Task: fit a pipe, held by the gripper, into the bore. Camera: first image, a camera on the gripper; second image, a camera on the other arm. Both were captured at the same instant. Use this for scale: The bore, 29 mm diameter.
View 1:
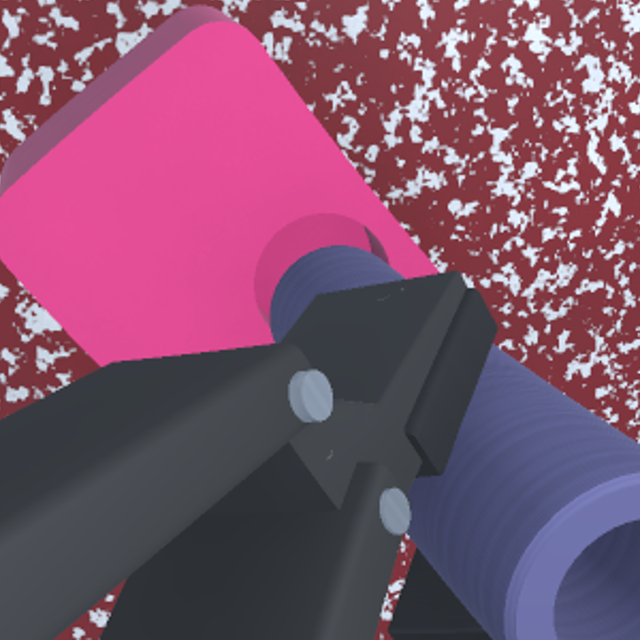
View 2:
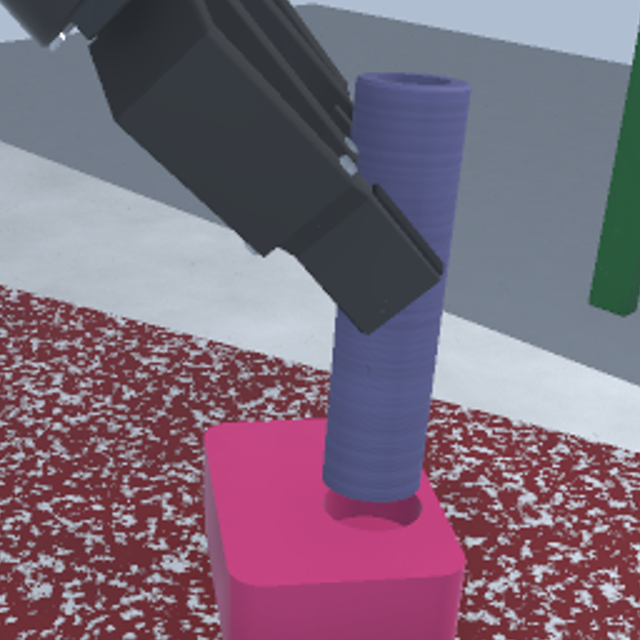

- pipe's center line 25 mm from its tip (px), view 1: (377, 357)
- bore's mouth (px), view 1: (323, 283)
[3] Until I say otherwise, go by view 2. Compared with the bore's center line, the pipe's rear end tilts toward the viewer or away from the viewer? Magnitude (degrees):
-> away, 5°
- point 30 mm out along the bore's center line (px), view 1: (368, 340)
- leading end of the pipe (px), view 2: (370, 480)
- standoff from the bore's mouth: 9.9 mm
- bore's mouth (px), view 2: (372, 504)
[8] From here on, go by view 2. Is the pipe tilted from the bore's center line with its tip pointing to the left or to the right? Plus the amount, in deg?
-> left, 1°
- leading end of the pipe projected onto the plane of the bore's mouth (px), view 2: (368, 509)
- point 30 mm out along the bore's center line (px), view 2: (380, 412)
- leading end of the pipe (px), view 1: (339, 316)
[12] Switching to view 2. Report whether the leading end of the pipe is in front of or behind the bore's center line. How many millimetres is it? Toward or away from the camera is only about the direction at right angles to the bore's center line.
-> in front, 3.1 mm
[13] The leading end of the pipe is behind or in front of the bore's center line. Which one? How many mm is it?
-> in front, 3.1 mm
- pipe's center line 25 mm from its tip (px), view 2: (379, 398)
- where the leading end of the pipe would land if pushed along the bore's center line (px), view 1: (326, 298)
